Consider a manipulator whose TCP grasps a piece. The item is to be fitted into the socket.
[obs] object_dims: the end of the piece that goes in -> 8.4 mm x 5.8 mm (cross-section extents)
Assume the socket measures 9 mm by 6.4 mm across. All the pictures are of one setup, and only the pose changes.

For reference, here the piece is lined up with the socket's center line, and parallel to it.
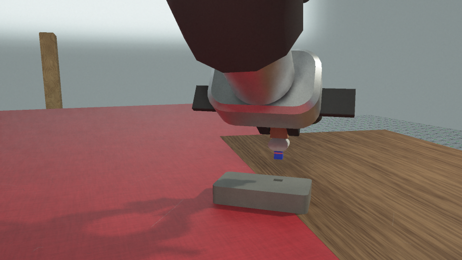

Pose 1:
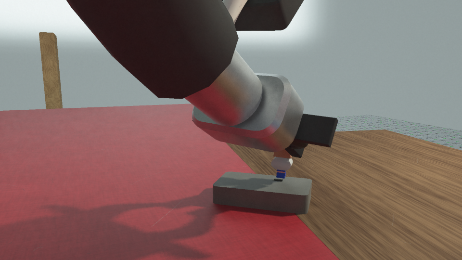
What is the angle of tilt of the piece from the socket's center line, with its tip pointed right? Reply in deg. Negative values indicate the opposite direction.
-3

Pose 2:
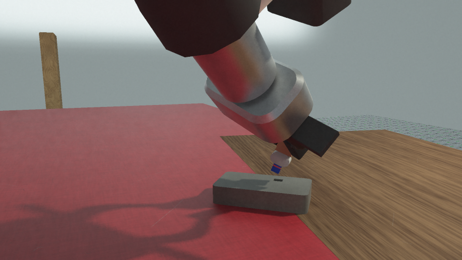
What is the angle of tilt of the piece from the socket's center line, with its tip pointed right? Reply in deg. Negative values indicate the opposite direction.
-21

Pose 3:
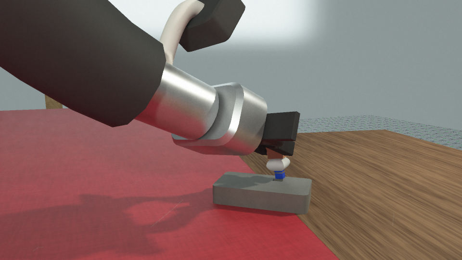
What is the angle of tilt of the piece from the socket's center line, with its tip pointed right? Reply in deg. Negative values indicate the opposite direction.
10

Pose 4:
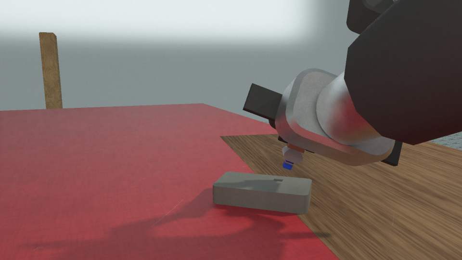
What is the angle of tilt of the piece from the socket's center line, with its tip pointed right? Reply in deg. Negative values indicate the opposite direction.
-21
